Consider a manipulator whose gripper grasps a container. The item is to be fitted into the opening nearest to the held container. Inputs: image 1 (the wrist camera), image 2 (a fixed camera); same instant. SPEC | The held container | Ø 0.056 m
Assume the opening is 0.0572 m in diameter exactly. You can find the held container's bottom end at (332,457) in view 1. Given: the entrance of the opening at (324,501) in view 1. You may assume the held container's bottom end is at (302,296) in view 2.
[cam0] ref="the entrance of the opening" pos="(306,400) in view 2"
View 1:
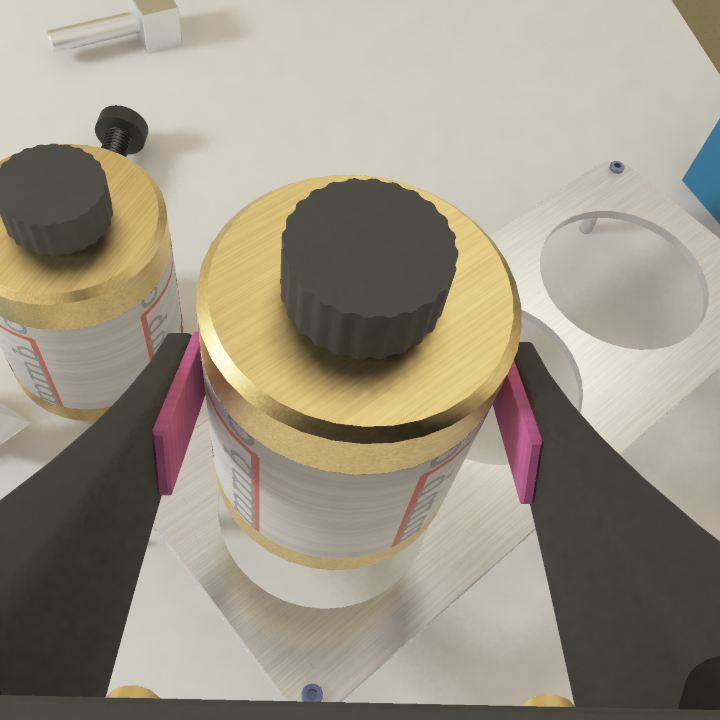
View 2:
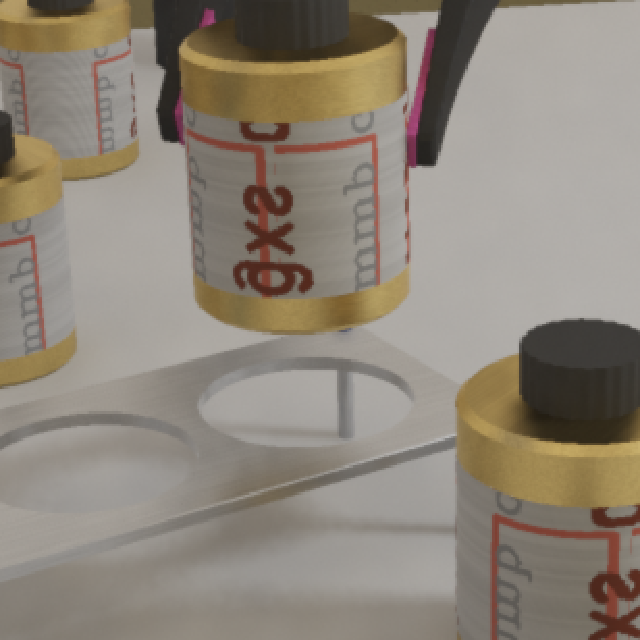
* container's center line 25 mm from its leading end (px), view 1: (341,409)
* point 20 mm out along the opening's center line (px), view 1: (330,471)
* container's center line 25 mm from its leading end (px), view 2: (298,204)
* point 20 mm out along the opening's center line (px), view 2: (303,330)
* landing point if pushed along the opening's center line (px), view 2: (306,399)
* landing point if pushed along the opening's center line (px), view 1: (324,503)
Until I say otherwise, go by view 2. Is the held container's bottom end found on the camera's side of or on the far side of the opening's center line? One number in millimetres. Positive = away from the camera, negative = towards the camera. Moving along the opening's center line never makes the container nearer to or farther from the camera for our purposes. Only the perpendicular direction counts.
0
